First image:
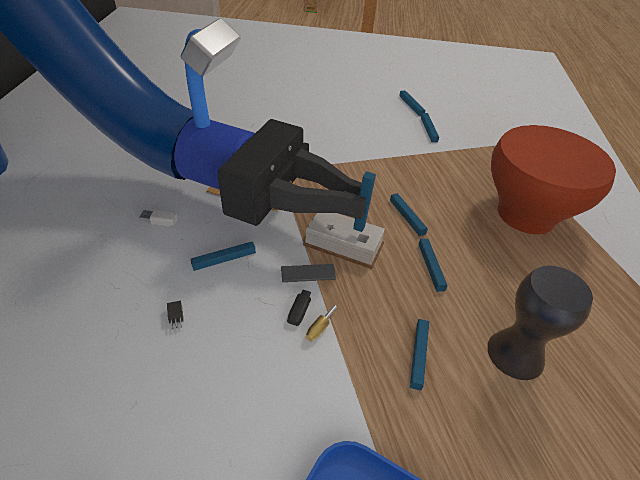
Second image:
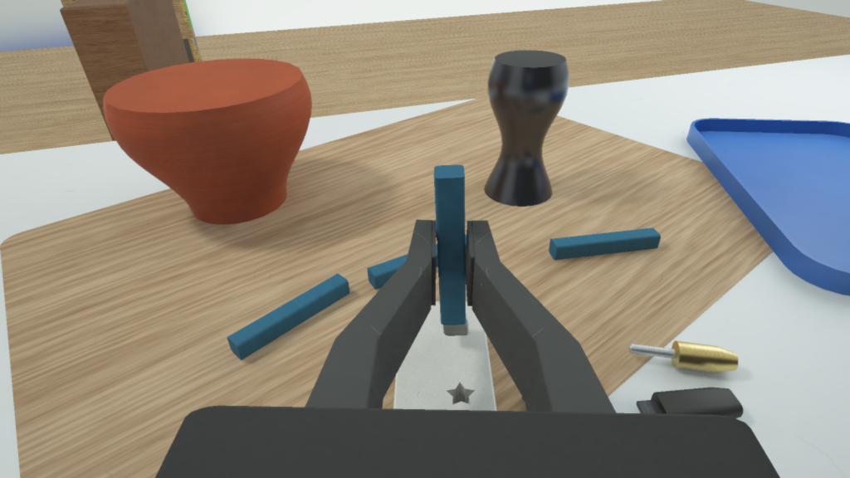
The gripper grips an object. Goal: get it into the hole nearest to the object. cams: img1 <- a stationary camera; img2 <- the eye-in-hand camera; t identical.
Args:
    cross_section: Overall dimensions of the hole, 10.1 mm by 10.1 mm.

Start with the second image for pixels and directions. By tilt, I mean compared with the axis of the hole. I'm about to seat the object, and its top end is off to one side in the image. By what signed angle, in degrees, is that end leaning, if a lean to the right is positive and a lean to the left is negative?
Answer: -2°
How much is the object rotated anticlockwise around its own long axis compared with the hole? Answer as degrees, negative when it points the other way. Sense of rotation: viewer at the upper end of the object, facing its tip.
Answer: -1
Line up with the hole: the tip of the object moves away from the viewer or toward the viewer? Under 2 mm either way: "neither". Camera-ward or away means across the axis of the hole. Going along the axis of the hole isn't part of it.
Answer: away
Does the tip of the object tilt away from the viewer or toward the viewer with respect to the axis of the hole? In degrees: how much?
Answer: 1° toward
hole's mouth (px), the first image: [362, 238]
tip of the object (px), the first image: [359, 227]
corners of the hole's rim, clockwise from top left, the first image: [359, 233], [369, 236], [365, 243], [355, 239]
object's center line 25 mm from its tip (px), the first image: [363, 207]
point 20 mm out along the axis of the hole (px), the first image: [365, 222]
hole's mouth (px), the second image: [456, 325]
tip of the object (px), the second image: [453, 316]
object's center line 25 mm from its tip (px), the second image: [451, 262]
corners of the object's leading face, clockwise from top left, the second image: [440, 308], [465, 307], [466, 324], [440, 325]
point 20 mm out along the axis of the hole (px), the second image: [456, 286]
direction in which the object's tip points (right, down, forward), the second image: [0.05, 0.84, 0.54]
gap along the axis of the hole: 10.0 mm
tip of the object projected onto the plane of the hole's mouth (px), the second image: [452, 335]
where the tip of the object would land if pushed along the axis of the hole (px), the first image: [357, 235]
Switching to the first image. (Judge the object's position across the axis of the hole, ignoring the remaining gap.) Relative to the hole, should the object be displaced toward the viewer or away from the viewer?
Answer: Toward the viewer
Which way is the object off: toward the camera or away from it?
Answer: Away from the camera, 2.6 mm.
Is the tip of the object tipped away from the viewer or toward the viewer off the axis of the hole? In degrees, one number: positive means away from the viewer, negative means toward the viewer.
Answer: -1
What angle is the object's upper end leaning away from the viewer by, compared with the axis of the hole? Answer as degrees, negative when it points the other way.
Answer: +1
